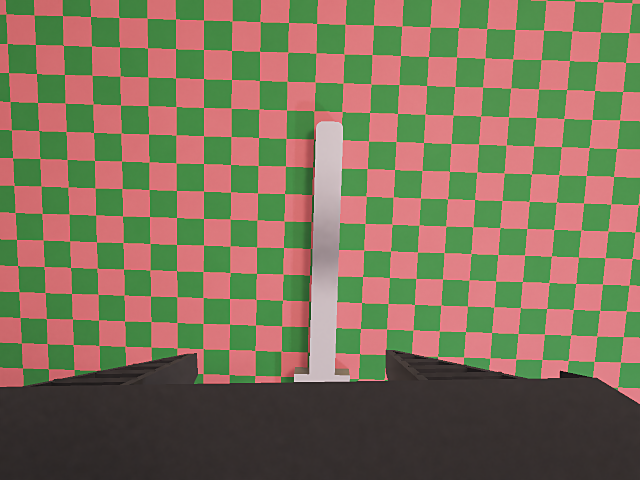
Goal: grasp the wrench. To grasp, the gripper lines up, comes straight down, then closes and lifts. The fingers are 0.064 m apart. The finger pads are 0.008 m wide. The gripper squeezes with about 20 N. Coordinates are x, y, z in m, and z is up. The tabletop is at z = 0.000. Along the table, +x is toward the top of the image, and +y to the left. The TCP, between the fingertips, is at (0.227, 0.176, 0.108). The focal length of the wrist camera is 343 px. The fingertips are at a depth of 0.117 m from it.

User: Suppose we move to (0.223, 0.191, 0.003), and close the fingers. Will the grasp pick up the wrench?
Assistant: No.
